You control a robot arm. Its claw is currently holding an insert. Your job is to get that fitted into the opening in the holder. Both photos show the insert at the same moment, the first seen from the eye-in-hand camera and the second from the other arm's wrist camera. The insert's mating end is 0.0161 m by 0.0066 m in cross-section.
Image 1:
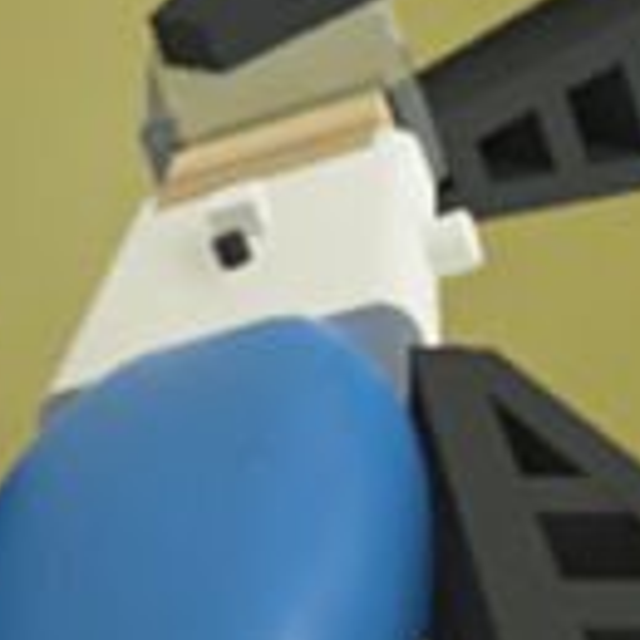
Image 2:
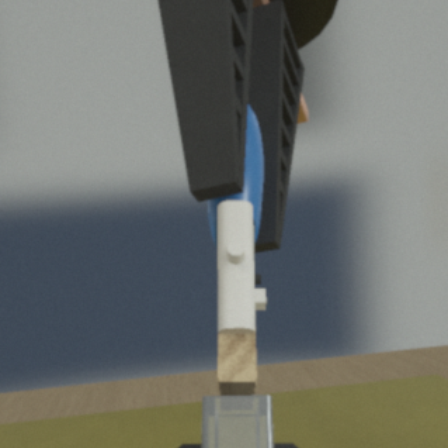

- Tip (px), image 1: (293, 160)
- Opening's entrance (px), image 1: (293, 152)
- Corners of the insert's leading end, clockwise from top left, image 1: (183, 151), (377, 92), (405, 170), (212, 227)
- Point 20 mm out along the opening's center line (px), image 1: (308, 252)
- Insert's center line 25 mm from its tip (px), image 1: (256, 311)
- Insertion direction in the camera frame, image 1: [-0.02, -0.17, 0.98]
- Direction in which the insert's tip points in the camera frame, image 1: [0.12, -0.22, 0.97]
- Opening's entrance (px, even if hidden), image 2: (237, 406)
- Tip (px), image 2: (237, 397)
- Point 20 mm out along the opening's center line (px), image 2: (235, 303)
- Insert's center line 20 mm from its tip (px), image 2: (235, 301)
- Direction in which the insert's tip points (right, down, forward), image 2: [0.01, 0.87, -0.50]
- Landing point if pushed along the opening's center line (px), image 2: (237, 407)
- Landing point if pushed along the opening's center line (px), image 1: (292, 152)

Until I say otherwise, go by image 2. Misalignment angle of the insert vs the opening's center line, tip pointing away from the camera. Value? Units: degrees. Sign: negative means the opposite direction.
-8

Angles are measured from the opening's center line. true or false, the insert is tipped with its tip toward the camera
true

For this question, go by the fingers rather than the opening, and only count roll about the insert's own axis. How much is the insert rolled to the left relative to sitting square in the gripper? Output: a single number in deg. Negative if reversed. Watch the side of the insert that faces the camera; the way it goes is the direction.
-21

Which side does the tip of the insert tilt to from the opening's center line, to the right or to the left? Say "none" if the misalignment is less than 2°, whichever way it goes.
none
